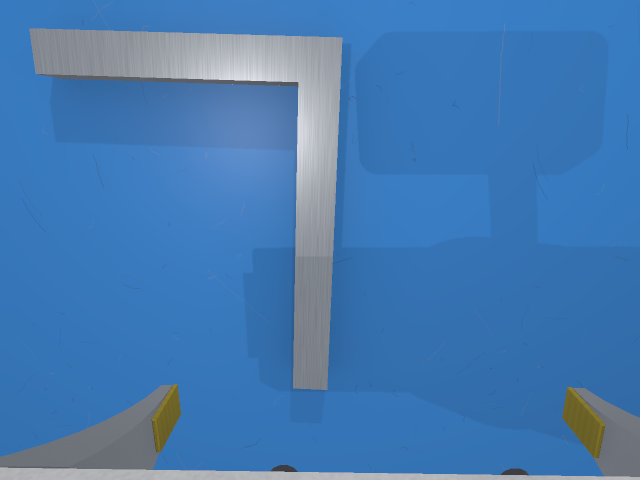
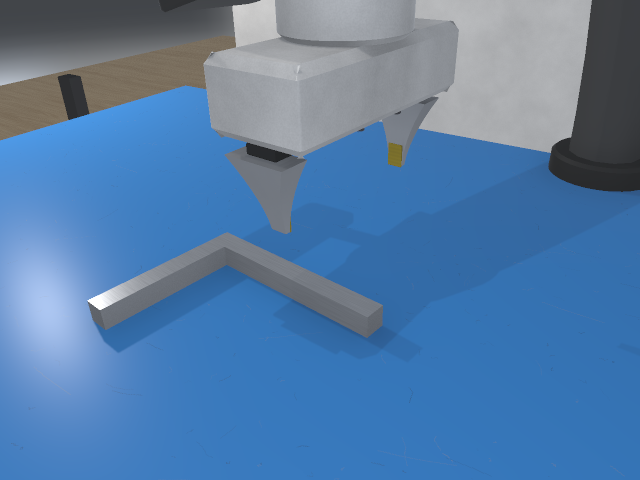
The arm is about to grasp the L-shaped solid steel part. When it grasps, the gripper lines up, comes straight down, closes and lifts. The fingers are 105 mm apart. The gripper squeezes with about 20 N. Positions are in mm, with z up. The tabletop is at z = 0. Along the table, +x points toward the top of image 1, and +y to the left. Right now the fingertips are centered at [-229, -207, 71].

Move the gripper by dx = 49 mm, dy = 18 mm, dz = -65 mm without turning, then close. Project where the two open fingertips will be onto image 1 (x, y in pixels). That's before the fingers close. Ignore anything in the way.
[183, 189] and [448, 186]

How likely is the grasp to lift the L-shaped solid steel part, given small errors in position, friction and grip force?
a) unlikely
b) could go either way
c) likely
c

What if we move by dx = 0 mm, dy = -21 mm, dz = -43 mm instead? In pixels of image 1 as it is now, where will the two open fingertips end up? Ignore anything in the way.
[275, 328] and [559, 329]

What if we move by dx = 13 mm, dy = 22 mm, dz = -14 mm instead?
[120, 331] and [470, 332]
